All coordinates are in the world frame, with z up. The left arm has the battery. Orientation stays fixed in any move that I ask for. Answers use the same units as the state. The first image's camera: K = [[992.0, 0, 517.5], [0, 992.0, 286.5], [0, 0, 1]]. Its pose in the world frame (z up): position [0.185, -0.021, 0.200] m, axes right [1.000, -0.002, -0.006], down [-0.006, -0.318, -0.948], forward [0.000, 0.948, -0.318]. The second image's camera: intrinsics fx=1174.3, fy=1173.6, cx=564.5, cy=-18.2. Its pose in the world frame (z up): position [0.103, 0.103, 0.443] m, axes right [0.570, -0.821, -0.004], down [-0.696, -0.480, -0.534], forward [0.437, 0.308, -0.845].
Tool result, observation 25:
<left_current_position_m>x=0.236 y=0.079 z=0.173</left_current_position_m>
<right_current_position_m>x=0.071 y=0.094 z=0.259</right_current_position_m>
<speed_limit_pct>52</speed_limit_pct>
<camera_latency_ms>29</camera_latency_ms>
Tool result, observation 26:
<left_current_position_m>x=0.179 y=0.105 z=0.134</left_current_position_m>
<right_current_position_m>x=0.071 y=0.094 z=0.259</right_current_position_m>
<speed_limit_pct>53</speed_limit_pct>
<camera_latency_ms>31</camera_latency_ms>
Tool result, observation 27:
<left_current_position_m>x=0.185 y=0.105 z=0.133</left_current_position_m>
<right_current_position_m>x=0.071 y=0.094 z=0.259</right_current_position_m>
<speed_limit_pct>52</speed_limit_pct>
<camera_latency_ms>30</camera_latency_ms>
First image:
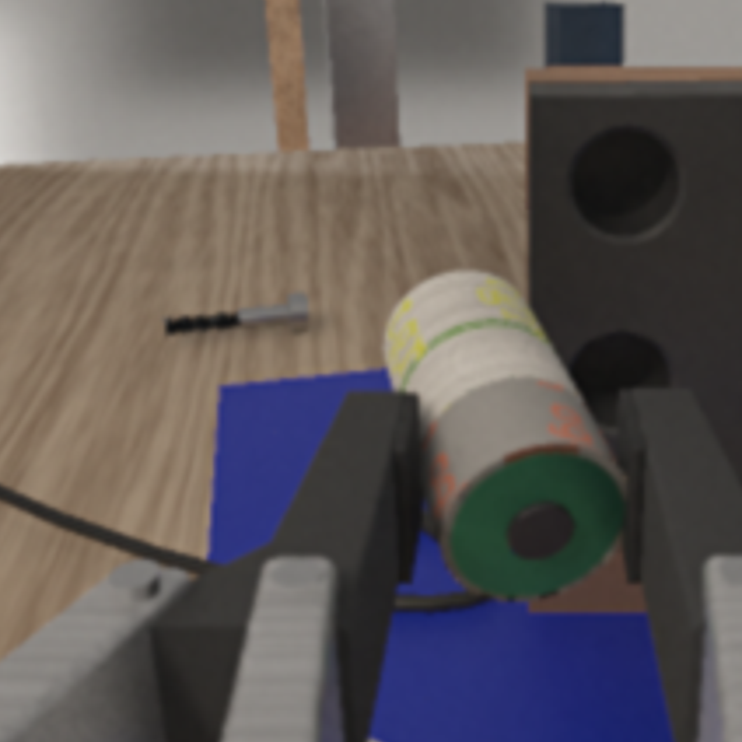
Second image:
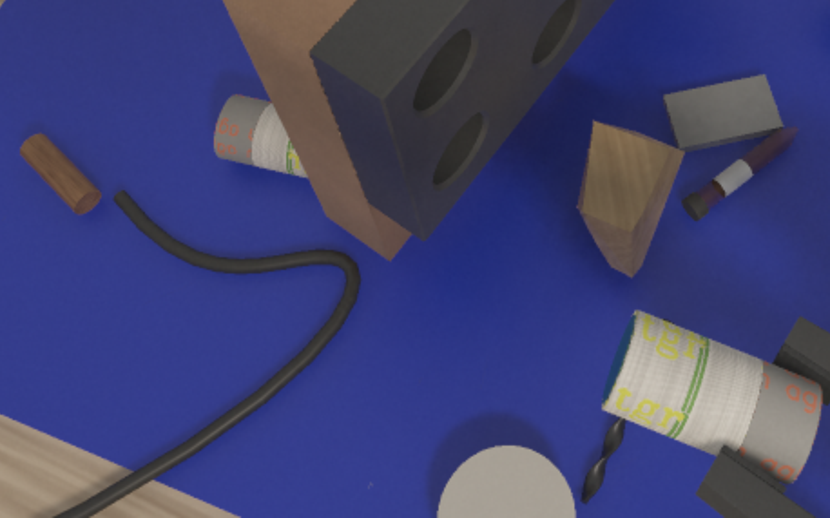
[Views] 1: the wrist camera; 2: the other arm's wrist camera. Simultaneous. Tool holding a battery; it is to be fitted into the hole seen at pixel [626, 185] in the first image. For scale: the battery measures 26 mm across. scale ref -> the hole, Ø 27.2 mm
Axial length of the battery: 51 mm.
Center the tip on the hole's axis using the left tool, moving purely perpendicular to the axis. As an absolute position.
x=0.222 y=0.105 z=0.141
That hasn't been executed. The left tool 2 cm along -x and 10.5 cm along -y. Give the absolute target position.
x=0.165 y=0.000 z=0.133
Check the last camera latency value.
30 ms
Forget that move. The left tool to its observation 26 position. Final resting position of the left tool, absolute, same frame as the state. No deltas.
x=0.179 y=0.105 z=0.134
